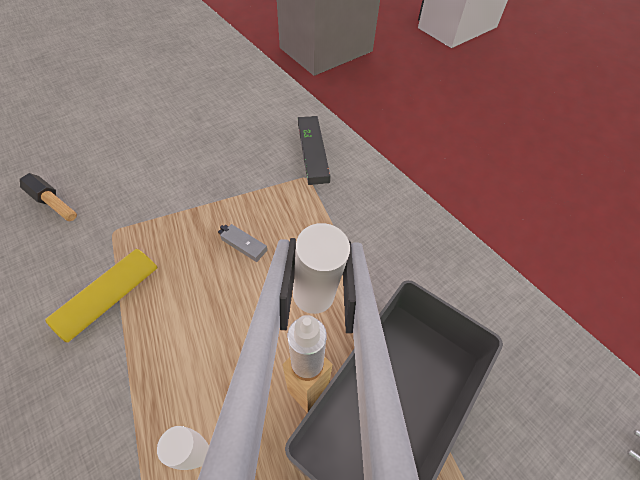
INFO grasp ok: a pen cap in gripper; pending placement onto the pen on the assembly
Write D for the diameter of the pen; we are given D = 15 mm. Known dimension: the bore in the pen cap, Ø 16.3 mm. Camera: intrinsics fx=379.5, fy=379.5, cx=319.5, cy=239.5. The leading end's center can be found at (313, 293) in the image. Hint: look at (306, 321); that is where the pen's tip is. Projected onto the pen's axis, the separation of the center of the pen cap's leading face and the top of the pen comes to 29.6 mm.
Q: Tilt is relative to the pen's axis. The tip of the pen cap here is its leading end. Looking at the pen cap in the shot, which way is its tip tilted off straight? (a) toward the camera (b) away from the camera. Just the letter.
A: b
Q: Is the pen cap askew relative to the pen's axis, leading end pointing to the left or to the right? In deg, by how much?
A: Left, 4 degrees
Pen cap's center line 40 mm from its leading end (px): (321, 254)
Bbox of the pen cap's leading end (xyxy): [292, 274, 334, 313]
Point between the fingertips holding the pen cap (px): (319, 253)
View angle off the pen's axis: 22 degrees
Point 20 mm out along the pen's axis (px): (306, 305)
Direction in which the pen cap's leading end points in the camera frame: [-0.09, 0.49, 0.87]
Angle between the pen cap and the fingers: 59 degrees
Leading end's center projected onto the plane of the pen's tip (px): (313, 318)
